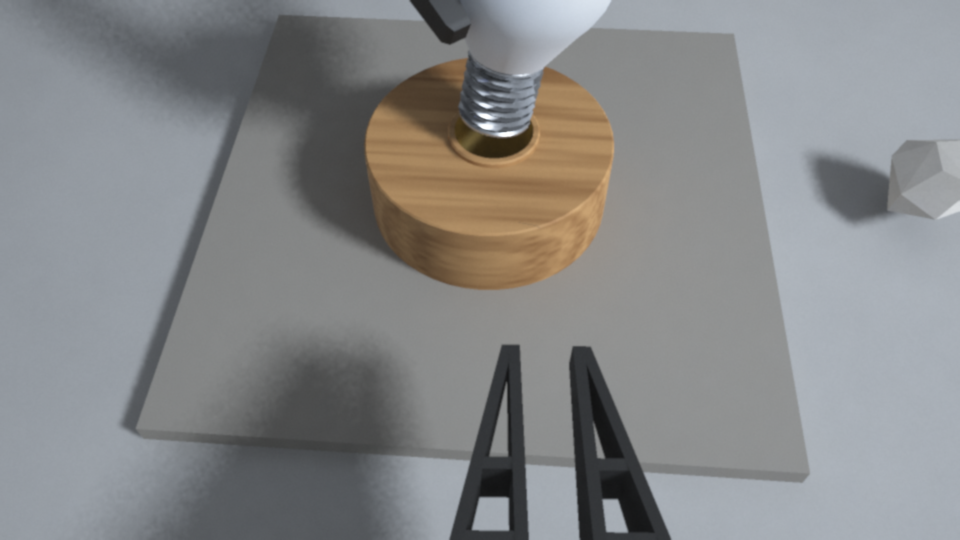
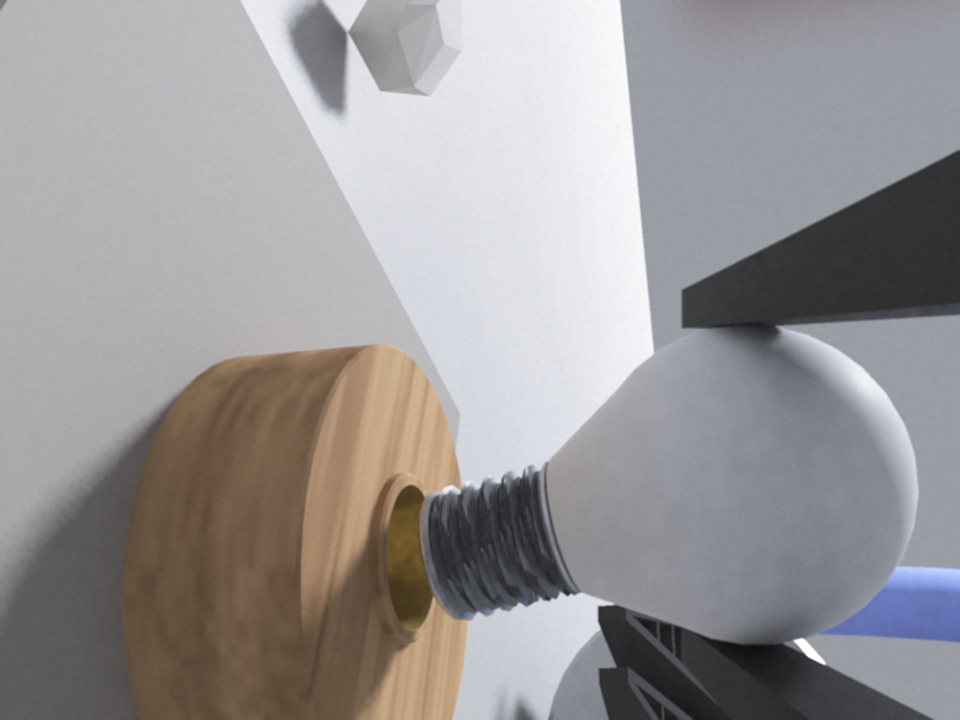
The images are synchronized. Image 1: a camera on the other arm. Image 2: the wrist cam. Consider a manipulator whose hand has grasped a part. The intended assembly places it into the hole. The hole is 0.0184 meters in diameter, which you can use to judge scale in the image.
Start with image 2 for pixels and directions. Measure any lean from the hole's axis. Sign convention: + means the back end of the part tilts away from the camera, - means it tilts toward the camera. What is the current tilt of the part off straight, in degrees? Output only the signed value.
-3
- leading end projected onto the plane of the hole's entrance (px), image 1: (493, 129)
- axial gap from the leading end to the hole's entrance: 0.42 cm
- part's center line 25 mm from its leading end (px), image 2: (634, 508)
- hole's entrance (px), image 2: (413, 556)
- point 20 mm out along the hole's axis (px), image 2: (566, 552)
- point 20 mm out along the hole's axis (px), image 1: (494, 60)
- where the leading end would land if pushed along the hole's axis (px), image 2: (413, 556)
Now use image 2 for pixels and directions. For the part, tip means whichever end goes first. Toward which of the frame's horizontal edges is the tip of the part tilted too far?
Toward the bottom edge
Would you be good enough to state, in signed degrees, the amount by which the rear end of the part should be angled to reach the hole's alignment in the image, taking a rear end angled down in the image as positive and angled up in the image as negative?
+11°
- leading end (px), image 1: (494, 116)
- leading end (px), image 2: (444, 556)
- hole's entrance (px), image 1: (493, 129)
